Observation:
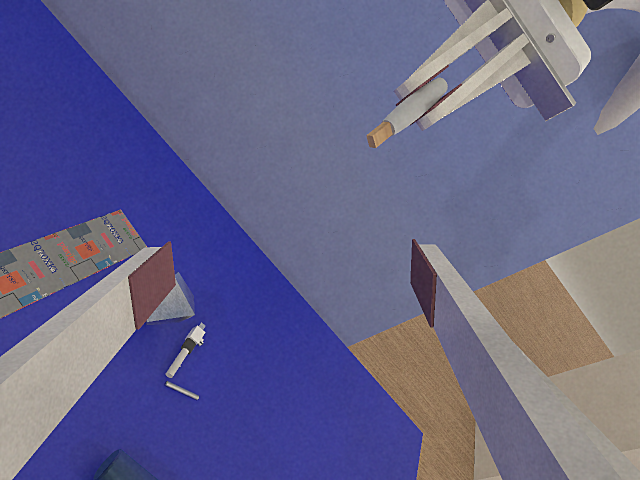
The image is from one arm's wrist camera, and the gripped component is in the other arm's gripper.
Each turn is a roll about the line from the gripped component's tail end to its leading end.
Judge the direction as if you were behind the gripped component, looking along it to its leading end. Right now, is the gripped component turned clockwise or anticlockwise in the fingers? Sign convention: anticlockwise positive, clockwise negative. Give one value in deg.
31
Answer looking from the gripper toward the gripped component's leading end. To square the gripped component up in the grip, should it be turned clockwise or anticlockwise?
clockwise
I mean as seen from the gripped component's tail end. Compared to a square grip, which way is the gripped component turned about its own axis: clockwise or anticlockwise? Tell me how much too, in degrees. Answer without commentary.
31° anticlockwise
